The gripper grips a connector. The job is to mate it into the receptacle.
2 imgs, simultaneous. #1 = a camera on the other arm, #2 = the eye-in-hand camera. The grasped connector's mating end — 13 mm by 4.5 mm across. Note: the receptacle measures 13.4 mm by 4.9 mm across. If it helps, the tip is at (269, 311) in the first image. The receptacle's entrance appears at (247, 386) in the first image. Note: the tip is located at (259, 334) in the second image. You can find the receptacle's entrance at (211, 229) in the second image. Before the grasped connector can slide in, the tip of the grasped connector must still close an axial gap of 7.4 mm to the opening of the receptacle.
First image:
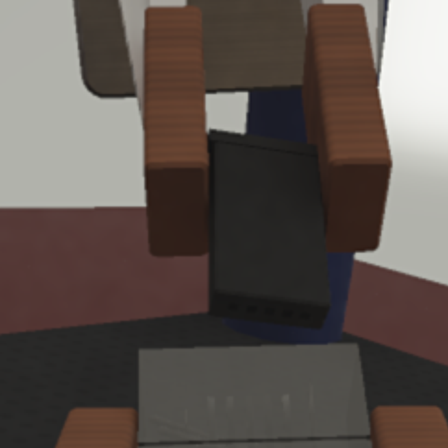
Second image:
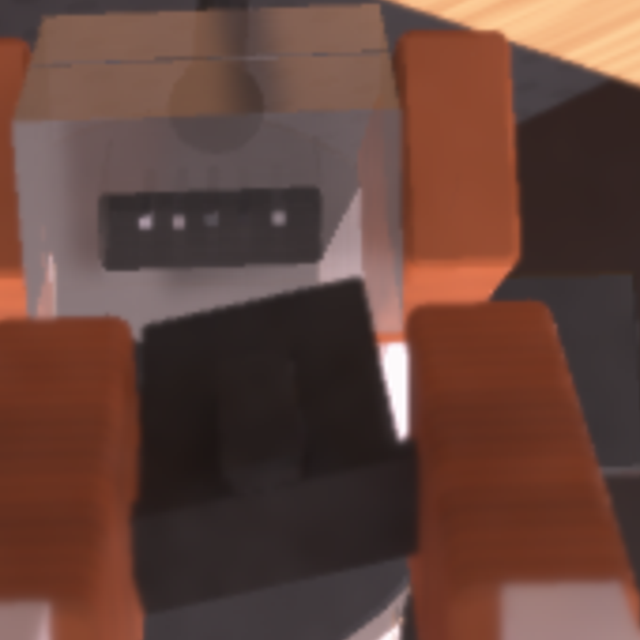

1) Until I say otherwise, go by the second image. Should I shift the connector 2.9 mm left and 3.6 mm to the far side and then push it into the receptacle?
No. That move goes the wrong way. Turn the connector 11 degrees clockwise, as seen from its tail end. Shift the connector 2.9 mm left and 3.6 mm to the near side. Then slide it straight in.
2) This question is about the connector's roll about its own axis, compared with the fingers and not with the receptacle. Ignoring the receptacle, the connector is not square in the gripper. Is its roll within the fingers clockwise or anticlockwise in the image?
Anticlockwise
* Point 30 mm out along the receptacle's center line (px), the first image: (235, 191)
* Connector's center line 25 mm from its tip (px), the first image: (263, 159)
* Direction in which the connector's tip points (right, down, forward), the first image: [0.02, 0.78, -0.62]
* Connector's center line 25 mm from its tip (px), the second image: (279, 524)
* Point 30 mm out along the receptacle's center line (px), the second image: (202, 447)
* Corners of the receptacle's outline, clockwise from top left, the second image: (96, 194), (322, 186), (324, 263), (101, 271)
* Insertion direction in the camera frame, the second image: [-0.01, -0.38, 0.93]
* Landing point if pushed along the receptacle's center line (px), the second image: (259, 286)
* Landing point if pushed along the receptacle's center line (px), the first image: (273, 365)
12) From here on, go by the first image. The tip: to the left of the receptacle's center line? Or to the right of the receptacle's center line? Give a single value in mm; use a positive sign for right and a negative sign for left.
3.0
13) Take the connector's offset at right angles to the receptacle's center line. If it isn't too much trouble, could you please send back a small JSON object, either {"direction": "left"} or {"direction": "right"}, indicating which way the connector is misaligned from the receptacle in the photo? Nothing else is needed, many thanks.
{"direction": "right"}
